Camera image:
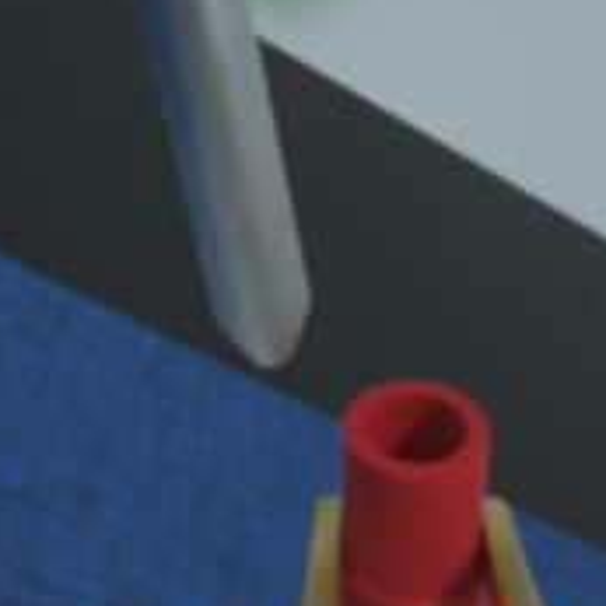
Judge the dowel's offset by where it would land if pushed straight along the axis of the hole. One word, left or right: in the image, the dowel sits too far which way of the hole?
left
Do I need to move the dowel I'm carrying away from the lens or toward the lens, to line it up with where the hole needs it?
I need to move it away from the lens.
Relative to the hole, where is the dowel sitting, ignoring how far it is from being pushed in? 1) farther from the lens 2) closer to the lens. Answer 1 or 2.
2
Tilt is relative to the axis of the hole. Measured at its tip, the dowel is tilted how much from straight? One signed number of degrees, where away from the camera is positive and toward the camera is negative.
-2°
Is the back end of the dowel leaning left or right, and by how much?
Left, 10°
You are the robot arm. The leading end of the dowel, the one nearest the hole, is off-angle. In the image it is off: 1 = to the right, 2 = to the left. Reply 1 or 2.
1
